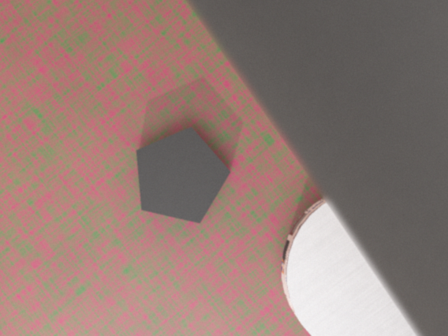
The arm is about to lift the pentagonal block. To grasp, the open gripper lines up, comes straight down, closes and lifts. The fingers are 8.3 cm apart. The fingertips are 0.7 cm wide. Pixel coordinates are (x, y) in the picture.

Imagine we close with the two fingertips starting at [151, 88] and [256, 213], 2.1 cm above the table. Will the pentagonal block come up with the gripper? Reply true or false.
false
